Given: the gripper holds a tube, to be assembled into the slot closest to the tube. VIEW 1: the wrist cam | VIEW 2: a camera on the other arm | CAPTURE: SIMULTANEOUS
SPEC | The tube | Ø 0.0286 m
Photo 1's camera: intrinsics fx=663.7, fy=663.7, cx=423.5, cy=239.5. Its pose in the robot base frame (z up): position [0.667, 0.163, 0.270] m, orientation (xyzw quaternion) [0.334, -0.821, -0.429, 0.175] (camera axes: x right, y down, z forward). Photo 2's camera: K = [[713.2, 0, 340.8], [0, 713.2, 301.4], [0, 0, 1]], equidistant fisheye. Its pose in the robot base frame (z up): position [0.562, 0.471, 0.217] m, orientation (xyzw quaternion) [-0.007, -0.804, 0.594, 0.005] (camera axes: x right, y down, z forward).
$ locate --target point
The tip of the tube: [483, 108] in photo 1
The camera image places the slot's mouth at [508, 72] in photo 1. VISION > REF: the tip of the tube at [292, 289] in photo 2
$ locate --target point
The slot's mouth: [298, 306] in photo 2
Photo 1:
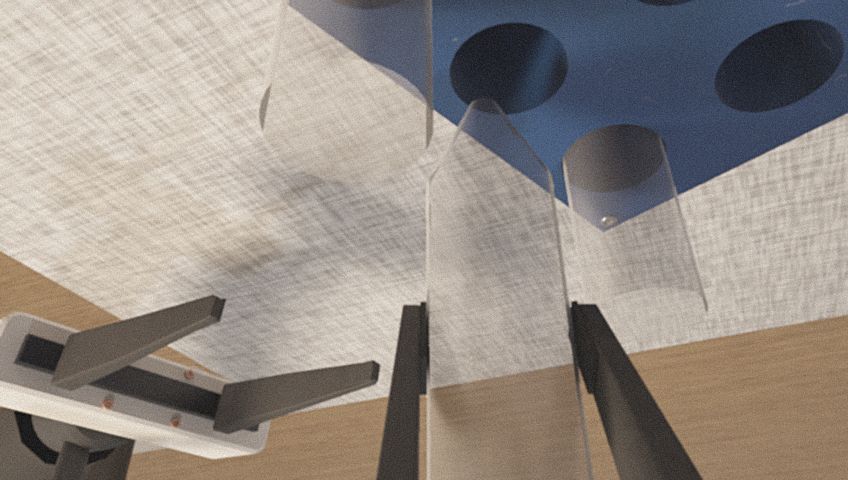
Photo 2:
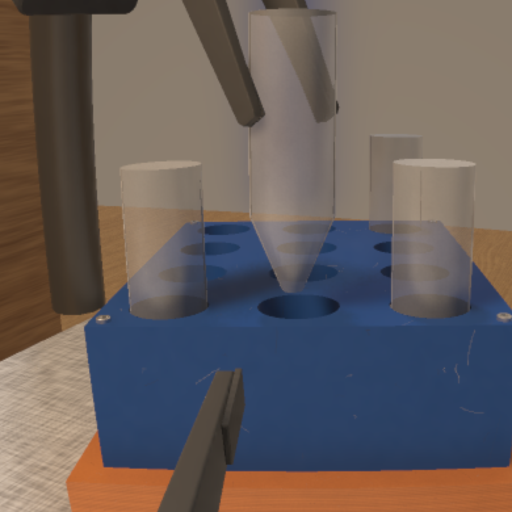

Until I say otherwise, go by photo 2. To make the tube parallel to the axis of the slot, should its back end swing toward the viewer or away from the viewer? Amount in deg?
away, 1°
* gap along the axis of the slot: 8.3 mm
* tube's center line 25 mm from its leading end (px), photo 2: [292, 218]
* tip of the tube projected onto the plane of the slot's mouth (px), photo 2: [293, 312]
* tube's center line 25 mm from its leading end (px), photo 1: [488, 187]
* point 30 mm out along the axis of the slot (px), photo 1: [518, 162]
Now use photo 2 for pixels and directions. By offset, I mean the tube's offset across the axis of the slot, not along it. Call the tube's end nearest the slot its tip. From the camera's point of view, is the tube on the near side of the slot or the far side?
The near side.
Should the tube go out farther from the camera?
Yes
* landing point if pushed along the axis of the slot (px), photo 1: [481, 85]
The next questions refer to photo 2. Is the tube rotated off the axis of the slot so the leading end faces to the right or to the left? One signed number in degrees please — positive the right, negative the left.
-1
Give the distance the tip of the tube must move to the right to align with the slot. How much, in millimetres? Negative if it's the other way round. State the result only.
+1.9
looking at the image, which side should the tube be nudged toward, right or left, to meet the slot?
right
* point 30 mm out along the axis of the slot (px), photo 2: [297, 223]
